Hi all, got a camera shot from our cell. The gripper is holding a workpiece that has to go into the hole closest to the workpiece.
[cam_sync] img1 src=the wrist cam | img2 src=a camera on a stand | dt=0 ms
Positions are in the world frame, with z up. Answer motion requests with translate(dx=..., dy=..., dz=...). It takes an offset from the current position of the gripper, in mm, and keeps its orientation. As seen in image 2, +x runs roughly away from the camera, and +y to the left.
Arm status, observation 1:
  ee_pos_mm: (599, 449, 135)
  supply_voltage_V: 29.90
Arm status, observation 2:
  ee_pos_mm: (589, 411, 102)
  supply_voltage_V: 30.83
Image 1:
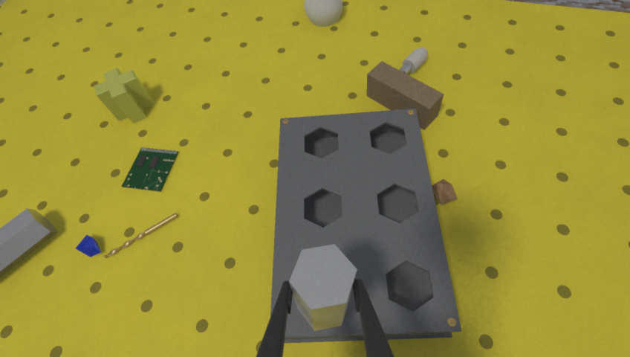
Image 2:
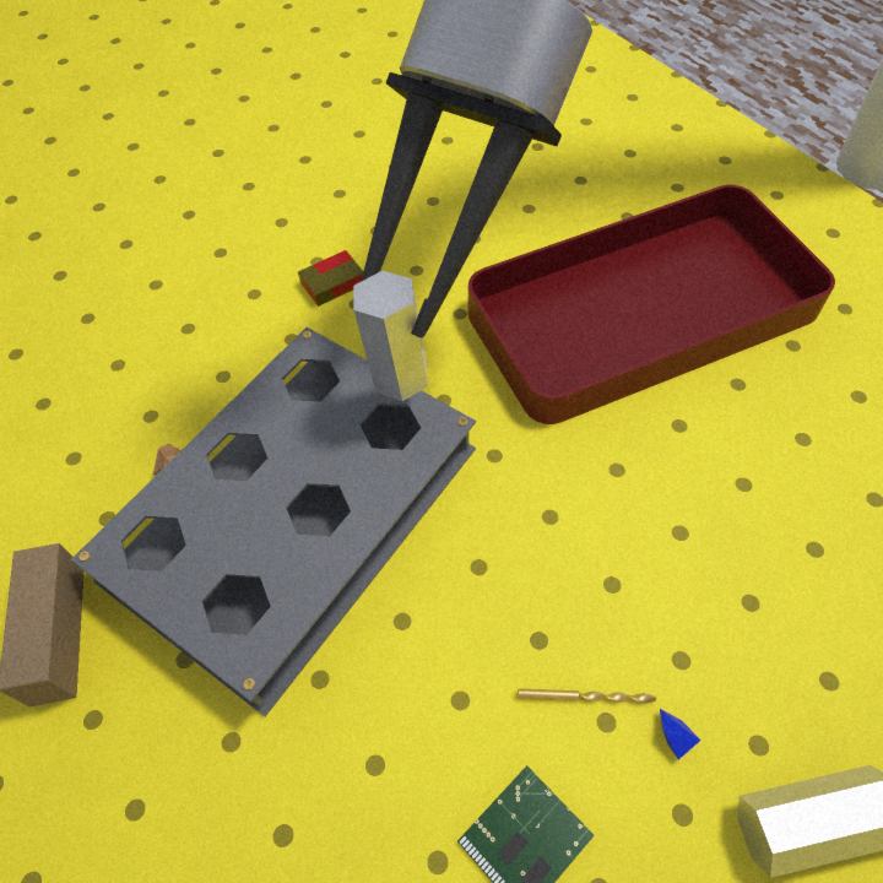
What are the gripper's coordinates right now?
(589, 411, 102)
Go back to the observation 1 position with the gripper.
translate(dx=10, dy=38, dz=33)
